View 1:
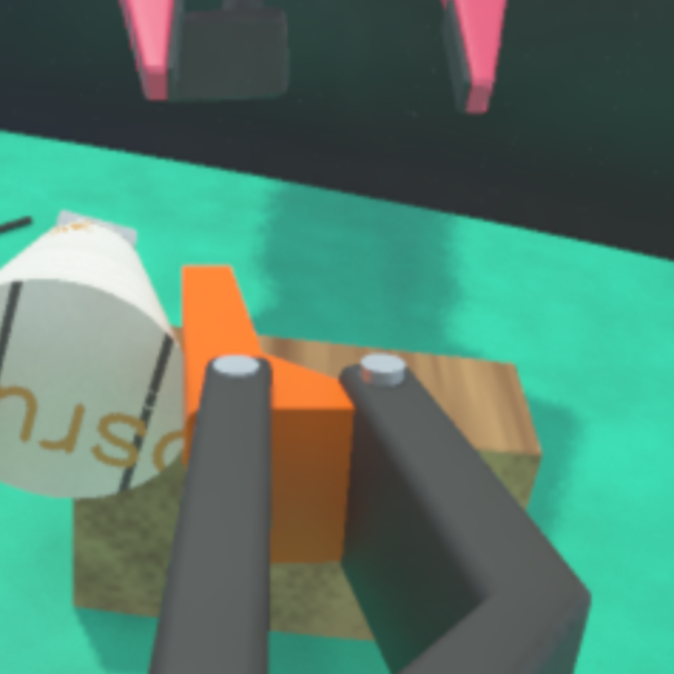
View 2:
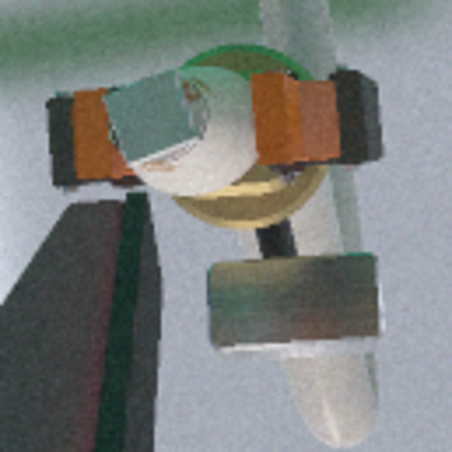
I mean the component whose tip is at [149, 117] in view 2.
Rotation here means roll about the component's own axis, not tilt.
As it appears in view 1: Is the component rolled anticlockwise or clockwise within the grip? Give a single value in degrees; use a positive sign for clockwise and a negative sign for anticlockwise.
16
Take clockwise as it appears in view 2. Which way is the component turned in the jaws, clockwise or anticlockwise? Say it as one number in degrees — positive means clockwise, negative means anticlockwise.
-16
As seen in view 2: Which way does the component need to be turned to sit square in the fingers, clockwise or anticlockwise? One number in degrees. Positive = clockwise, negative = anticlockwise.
16
